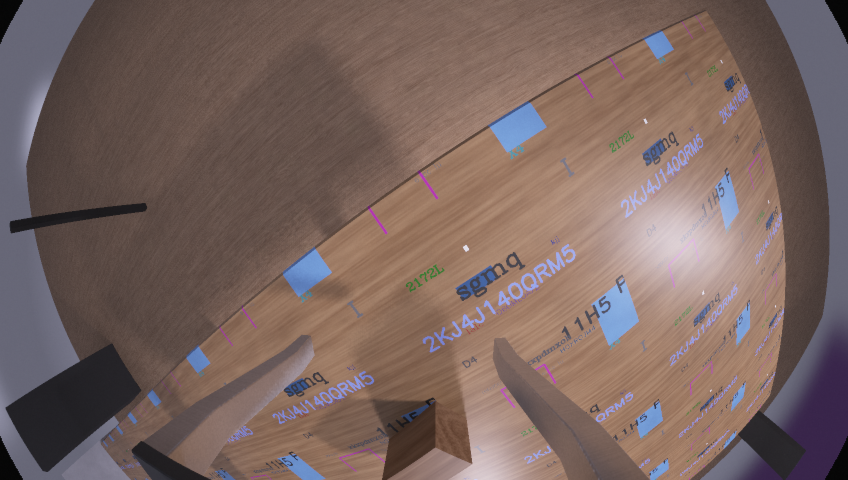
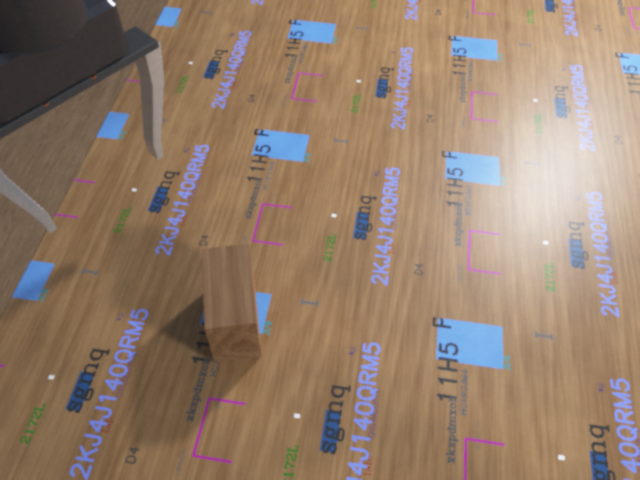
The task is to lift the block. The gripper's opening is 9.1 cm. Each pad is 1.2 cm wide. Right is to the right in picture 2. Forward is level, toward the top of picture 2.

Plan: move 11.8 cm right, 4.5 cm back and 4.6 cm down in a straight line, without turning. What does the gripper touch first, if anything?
The block
